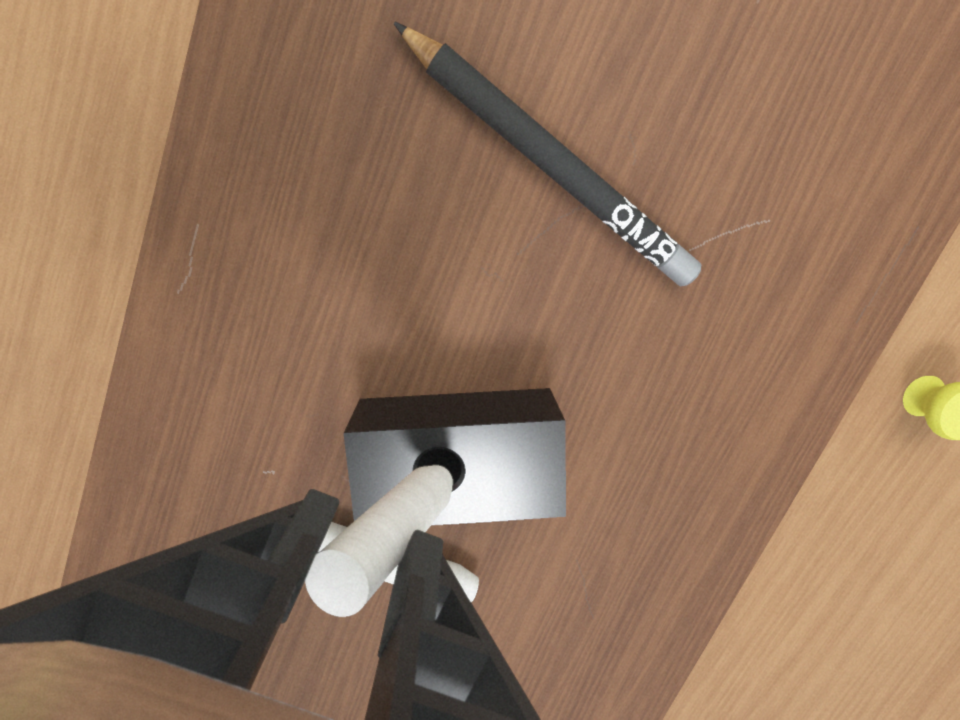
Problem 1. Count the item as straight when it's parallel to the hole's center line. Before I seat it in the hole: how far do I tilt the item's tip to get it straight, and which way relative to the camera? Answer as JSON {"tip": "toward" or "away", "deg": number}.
{"tip": "toward", "deg": 7}
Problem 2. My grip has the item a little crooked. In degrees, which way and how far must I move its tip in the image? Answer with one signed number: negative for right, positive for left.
18°
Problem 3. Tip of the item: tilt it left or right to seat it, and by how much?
Left by 18°
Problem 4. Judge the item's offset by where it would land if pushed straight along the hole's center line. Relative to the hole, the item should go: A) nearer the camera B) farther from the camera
B
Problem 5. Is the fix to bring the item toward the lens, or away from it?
Away from the lens, 1.5 mm.
